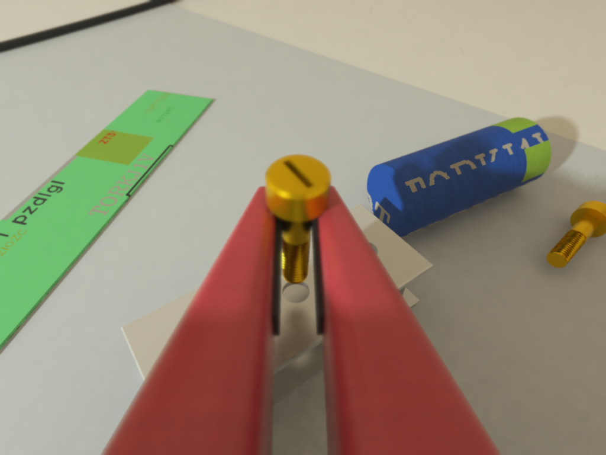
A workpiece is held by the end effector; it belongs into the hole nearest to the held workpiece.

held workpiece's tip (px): x=295, y=273
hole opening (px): x=295, y=291
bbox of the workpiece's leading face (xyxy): [282, 263, 307, 284]
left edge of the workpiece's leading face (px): x=282, y=273
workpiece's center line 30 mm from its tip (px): x=298, y=175
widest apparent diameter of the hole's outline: 27 px
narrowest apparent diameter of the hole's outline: 23 px
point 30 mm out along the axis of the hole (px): x=294, y=202
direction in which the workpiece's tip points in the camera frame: [-0.03, 0.65, 0.76]
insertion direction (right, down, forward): [0.00, 0.69, 0.72]
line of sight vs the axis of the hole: 34.4°
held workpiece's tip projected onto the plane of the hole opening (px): x=295, y=296
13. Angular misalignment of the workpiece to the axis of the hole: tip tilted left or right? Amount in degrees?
left, 1.7°
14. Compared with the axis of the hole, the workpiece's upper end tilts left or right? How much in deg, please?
right, 1.7°
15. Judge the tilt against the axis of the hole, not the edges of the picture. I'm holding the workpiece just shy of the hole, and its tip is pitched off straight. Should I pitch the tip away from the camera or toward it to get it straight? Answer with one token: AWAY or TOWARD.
TOWARD
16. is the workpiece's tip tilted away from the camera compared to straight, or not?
yes
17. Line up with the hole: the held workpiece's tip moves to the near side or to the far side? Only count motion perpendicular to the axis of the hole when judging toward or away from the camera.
far side
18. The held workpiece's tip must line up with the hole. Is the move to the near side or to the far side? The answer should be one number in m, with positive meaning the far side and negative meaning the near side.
0.0015
